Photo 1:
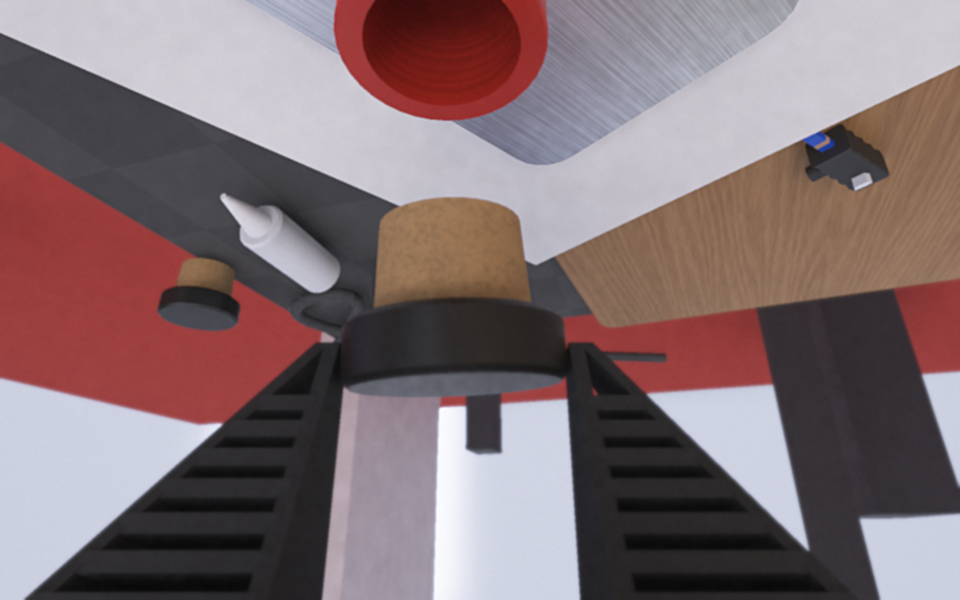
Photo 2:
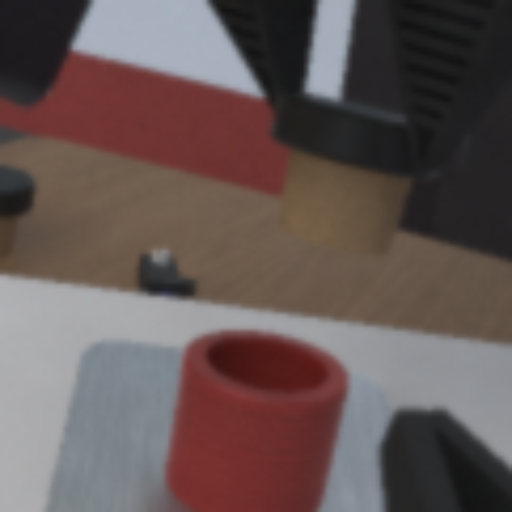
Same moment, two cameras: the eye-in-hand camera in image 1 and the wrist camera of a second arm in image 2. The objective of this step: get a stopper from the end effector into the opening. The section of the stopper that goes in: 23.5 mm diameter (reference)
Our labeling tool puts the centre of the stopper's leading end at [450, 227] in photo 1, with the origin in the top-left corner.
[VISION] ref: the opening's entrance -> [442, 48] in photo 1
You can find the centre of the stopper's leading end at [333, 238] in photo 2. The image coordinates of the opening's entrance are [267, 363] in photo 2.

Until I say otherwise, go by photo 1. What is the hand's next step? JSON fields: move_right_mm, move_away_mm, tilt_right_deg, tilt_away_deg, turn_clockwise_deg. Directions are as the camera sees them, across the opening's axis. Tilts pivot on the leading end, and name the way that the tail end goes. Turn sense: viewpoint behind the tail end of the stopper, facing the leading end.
{"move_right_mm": -2.1, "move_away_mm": -13.4, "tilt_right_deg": -3, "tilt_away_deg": -8, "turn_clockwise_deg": 0}
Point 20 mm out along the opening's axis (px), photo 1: [438, 155]
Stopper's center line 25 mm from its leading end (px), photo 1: [455, 386]
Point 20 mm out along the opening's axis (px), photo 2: [285, 265]
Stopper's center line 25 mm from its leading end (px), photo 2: [363, 110]
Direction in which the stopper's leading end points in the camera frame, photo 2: [-0.18, 0.94, 0.28]
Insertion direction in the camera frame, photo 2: [-0.08, 0.92, 0.39]
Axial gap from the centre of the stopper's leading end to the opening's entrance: 23.4 mm
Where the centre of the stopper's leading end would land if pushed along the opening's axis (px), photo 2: [312, 349]
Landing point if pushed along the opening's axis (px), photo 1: [453, 112]
